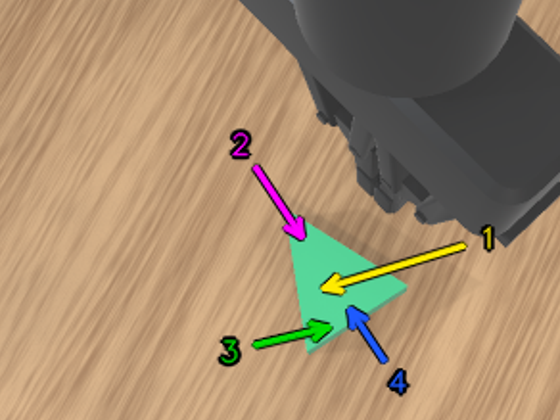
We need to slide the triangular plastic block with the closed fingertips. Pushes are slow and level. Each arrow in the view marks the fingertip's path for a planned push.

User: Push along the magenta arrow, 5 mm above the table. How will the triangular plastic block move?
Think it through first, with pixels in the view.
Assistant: The push goes from (256, 167) to (301, 236).
In the view, it goes mostly down.
The center of mass is at (333, 284).
The push's line passes through the center of mass.
Pushing down, through the center of mass, slides it with almost no turn.
Answer: It slides along with almost no turn.
